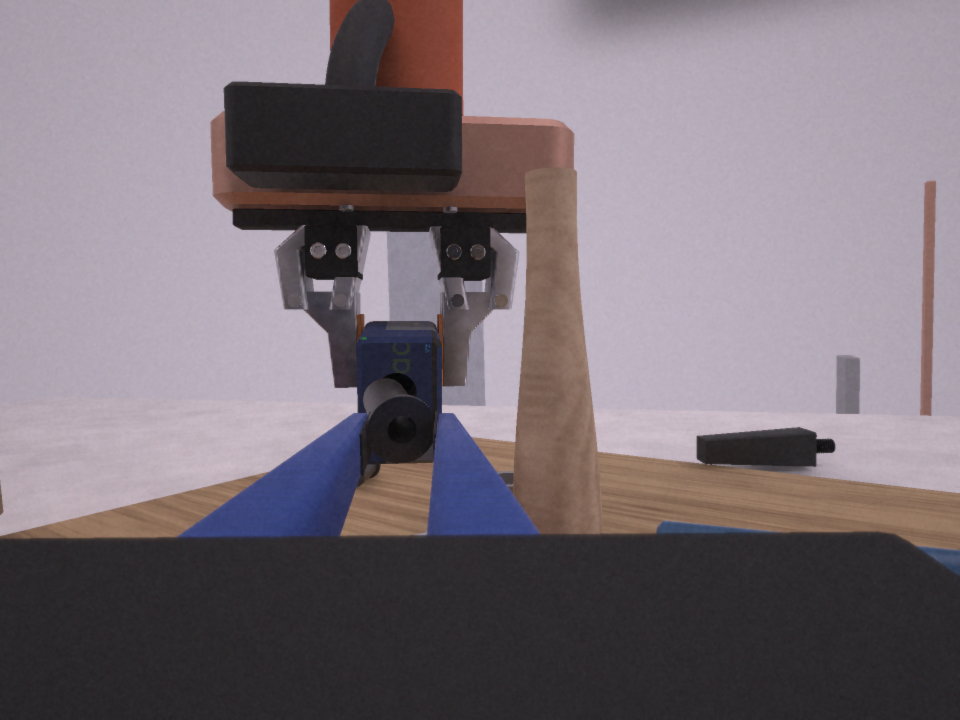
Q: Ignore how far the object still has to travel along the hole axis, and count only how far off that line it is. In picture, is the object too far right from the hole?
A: No

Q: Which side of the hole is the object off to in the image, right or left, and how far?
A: Left, 3 mm

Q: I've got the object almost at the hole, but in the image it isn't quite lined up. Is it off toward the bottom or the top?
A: top

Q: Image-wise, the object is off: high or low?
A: High

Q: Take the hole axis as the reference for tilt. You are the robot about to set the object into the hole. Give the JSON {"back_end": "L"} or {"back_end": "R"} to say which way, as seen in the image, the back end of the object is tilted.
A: {"back_end": "R"}

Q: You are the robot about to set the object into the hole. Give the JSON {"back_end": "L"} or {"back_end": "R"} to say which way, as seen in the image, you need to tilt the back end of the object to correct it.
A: {"back_end": "L"}
